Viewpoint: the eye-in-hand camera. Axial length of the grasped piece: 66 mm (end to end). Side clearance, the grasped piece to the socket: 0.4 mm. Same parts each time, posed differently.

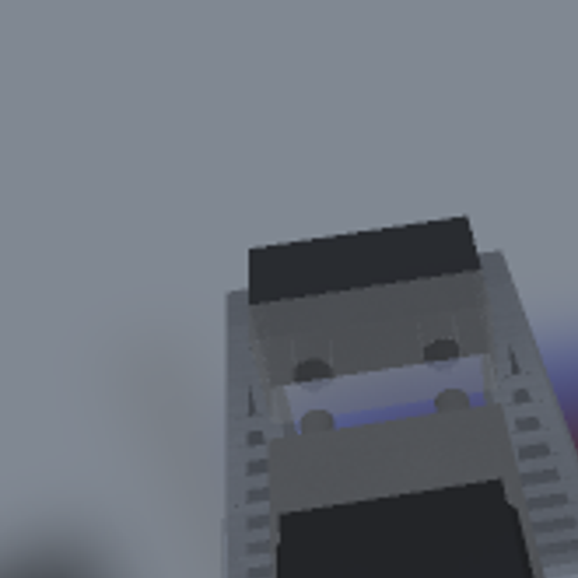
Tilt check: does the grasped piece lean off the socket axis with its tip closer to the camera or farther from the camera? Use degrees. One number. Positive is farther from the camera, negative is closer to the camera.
0

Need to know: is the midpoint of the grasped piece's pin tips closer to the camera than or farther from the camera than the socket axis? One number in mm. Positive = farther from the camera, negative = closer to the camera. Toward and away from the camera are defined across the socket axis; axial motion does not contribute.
0.0

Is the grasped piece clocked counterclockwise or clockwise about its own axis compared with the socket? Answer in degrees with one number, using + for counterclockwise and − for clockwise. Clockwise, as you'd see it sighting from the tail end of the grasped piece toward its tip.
0

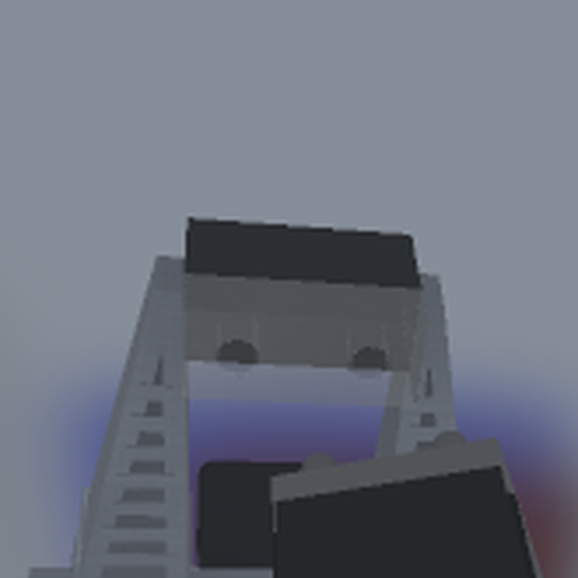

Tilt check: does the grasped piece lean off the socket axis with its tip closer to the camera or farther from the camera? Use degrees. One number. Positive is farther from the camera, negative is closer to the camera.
+9

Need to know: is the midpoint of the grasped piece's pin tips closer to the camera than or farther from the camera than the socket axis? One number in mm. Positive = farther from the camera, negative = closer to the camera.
+8.8

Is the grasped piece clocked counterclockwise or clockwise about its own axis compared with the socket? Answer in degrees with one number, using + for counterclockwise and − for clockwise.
+14

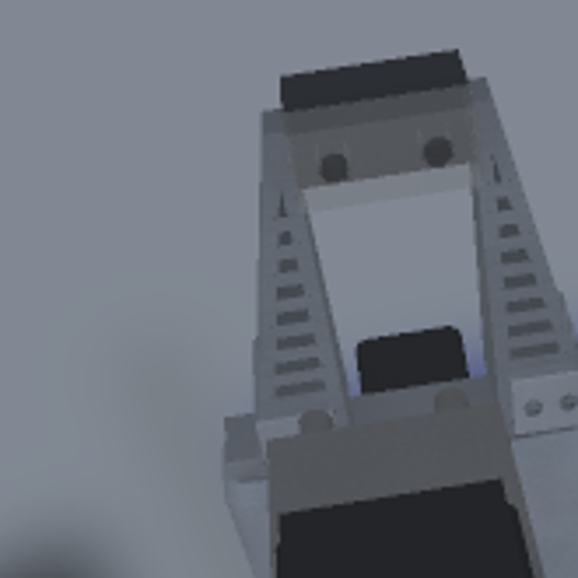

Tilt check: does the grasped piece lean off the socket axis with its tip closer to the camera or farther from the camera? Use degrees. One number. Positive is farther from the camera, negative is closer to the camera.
0

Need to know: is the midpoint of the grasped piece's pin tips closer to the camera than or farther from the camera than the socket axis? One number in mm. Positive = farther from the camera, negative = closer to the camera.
+0.4

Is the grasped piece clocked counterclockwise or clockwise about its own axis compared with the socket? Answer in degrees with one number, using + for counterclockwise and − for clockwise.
0

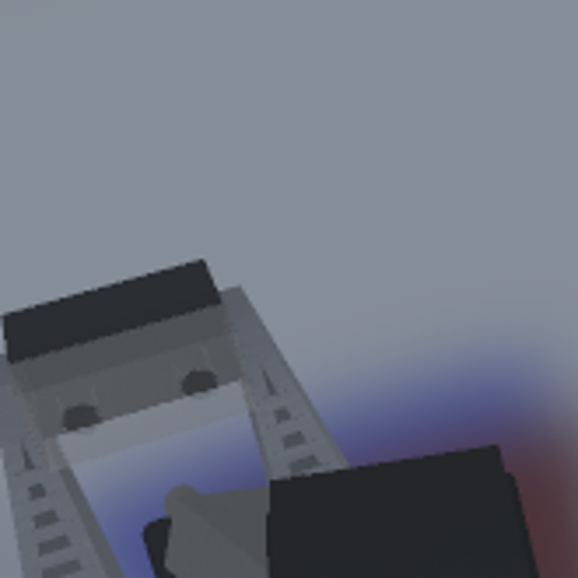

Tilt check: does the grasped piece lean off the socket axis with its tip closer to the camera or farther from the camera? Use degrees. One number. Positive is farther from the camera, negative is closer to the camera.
+3

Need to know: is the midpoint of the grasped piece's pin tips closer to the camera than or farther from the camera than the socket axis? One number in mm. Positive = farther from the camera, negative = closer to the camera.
-4.1

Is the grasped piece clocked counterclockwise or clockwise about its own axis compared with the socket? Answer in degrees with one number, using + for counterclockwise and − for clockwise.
-29
